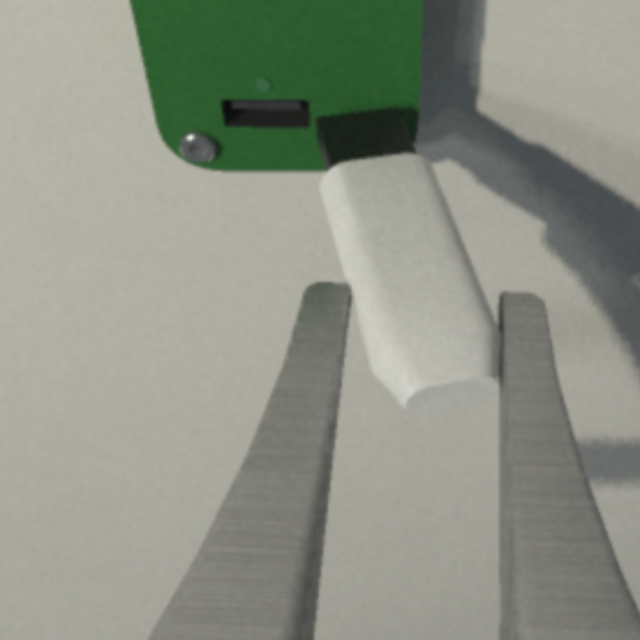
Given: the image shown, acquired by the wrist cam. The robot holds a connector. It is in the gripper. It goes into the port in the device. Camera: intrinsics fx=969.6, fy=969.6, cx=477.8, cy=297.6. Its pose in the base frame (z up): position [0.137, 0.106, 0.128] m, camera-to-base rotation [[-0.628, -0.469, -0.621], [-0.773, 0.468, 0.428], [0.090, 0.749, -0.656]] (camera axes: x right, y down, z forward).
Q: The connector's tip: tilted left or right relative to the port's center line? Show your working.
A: Tip at (357, 123)
30 mm back along its center line: (409, 271)
If it were straight, that would be at (359, 276)
The difference has a component of 49.5 px right
At about 8.1 px/mm, that's 49.5 / 8.1 = 6.1 mm
Its rear end leans asin(6.1 / 30) = 12° that way, so its tip points left
Final answer: Left

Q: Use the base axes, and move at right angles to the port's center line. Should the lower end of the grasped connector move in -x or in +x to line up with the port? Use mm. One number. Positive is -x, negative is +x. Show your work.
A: Move right ≈ -13.0 mm, along [-0.74, -0.67, 0.00]
Move away from the camera ≈ 2.3 mm, along [-0.67, 0.74, 0.00]
x: -13.0 × -0.74 + 2.3 × -0.67 = 8.1 mm
Final answer: -8.1

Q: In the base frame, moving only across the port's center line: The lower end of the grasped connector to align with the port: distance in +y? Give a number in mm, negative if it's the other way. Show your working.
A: Move right ≈ -13.0 mm, along [-0.74, -0.67, 0.00]
Move away from the camera ≈ 2.3 mm, along [-0.67, 0.74, 0.00]
y: -13.0 × -0.67 + 2.3 × 0.74 = 10.4 mm
Final answer: 10.4

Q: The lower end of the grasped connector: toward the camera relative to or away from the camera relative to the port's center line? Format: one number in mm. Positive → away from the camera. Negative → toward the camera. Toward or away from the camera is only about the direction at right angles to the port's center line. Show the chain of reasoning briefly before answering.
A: Tip at (357, 123), port at (266, 113)
Gap along the axis ≈ 3.6 mm
Pushed straight in, it lands at (357, 107)
Its miss has a component of 12.6 px toward the camera
Scale that way ≈ 5.52 px/mm
Offset = 12.6 / 5.52 = 2.3 mm
Final answer: -2.3

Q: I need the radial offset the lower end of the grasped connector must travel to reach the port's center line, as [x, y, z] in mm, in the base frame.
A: [8.1, 10.4, 0.0]

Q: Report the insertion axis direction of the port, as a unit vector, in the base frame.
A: [0.00, 0.00, -1.00]

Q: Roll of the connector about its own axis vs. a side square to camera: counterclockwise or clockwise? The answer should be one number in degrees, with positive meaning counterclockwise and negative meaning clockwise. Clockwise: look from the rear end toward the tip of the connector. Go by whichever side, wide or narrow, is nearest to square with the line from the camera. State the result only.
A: -14
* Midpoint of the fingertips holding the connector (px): (425, 296)
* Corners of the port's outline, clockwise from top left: (220, 99), (309, 99), (311, 127), (224, 127)
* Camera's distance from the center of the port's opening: 14.7 cm
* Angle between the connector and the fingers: 17°
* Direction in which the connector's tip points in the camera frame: [-0.29, -0.73, 0.62]
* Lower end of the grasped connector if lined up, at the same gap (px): (265, 129)
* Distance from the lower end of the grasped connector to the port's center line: 13.2 mm
